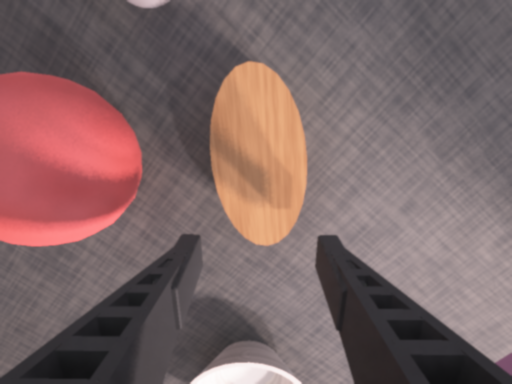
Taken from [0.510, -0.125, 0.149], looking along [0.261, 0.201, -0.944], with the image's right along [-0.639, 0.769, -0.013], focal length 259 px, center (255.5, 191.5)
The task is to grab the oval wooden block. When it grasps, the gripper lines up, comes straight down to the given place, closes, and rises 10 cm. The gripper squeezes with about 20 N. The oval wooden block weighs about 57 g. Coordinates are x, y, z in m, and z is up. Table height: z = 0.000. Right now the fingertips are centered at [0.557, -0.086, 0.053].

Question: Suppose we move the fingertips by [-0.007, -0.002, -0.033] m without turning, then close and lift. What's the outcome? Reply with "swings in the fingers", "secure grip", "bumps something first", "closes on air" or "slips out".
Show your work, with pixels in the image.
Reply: Open fingertips: [219, 207] and [309, 207]
Their height above the table: 0.019 m
Way in: clear.
The fingers overlap it by 0.012 m from their tips.
Width at the pads: 0.039 m
Once gripped, the pads press on it about 15° from head-on.
Weight: about 57 g
Center of mass: [259, 157], 0.027 m horizontally from the middle of where it's gripped
The pads can hold that.
Answer: secure grip
